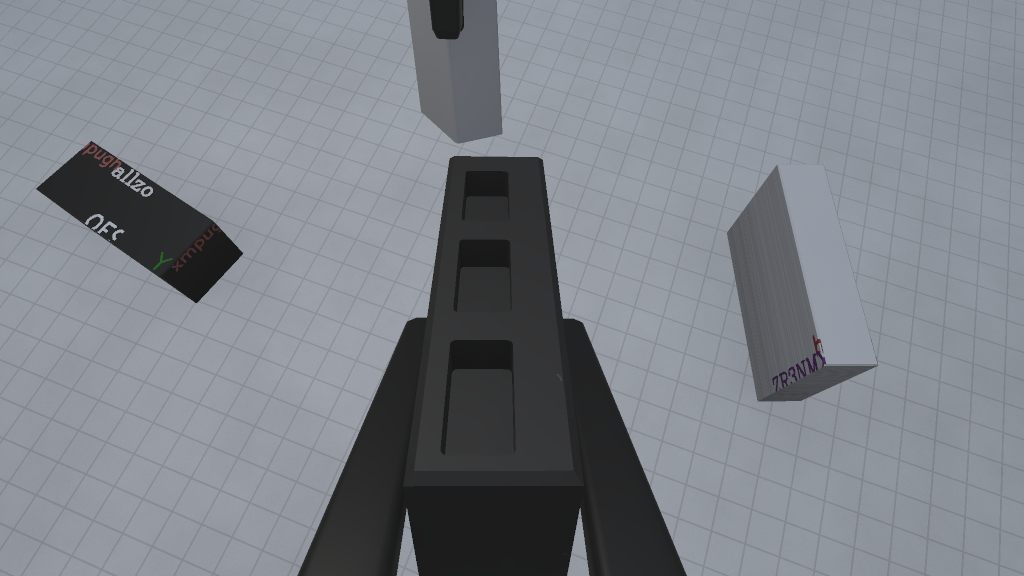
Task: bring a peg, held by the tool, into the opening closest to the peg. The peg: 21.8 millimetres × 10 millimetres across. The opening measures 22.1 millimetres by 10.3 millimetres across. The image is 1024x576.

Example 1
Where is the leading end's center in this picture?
[459, 121]

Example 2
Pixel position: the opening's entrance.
[486, 194]

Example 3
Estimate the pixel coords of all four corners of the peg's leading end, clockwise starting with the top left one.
[419, 110], [462, 102], [503, 134], [456, 144]

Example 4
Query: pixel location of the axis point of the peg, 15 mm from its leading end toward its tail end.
[453, 45]

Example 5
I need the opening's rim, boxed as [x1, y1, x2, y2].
[461, 170, 509, 221]

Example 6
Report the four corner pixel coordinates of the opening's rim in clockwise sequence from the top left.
[465, 170], [508, 171], [509, 221], [461, 220]

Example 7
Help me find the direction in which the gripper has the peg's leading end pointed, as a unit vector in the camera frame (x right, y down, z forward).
[0.03, 0.81, 0.59]

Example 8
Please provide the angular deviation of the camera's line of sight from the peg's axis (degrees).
70 deg

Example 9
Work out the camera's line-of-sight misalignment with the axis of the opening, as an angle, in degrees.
60 deg

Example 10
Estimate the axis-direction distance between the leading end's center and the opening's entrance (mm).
17 mm

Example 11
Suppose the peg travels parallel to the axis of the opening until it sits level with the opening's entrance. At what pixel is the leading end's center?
[462, 194]

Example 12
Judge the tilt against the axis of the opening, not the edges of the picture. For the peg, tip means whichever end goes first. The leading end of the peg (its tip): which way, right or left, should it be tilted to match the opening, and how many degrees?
Left, 3°

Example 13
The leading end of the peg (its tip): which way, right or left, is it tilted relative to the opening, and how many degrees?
Right, 3°

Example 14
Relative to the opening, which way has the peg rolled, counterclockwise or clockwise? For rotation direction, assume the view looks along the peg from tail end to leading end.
Counterclockwise

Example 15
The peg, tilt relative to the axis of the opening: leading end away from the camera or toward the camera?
Toward

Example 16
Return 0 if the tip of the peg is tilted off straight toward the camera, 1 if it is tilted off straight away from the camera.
0
